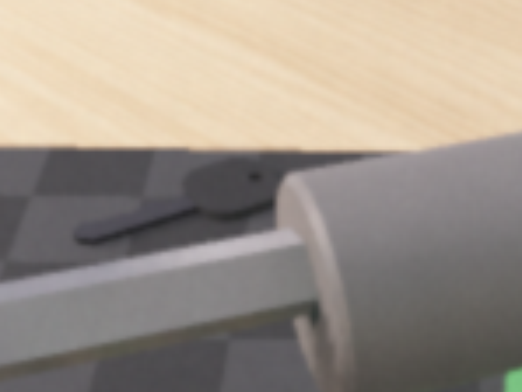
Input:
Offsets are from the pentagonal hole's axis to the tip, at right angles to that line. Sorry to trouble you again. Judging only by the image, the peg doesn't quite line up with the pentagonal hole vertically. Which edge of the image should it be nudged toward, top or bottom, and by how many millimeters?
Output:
Bottom, 2.2 mm

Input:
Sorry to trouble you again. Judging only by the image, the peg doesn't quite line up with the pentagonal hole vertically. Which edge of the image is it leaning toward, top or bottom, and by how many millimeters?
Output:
Top, 2.2 mm
